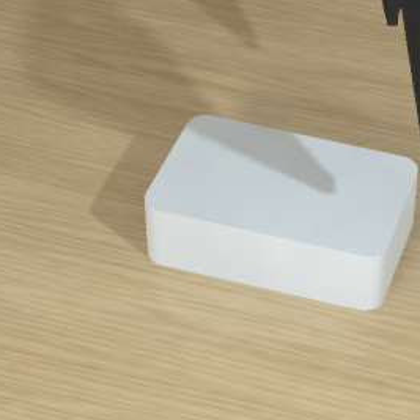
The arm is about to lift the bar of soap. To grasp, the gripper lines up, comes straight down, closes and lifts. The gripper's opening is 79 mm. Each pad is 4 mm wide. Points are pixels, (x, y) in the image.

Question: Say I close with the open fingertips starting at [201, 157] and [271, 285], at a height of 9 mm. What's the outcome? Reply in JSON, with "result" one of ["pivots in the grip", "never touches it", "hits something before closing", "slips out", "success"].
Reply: {"result": "hits something before closing"}
